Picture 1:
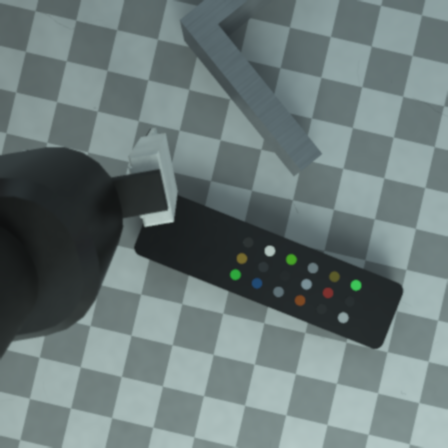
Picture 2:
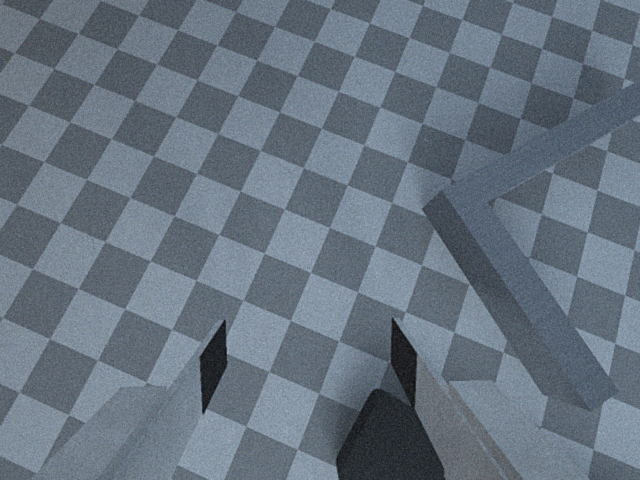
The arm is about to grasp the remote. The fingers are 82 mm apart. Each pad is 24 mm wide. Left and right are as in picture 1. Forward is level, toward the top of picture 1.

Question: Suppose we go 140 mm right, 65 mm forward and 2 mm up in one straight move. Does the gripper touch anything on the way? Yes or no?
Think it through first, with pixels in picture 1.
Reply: Path of the gripper's tip: (93, 156) to (303, 59)
Height above the table: 30 mm to 32 mm
After 60 mm, a finger hits the L-shaped steel block at (238, 92).
Answer: Yes
